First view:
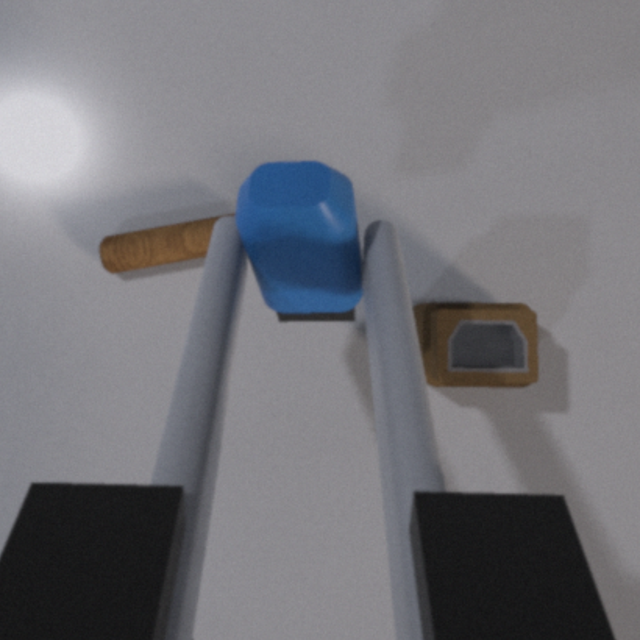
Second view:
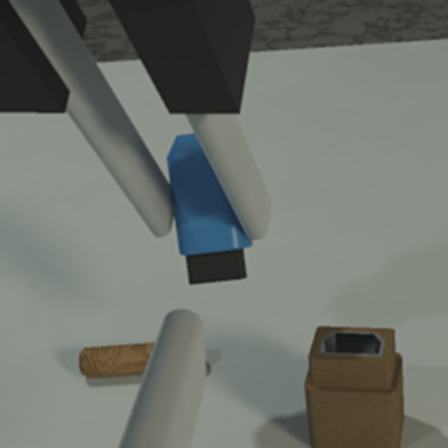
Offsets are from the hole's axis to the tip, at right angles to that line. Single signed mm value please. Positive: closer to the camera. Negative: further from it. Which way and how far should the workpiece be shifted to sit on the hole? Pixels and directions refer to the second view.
19.9
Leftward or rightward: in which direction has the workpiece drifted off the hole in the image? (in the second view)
Leftward
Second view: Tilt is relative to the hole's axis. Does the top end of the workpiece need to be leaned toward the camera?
Yes
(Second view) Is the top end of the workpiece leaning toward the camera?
No
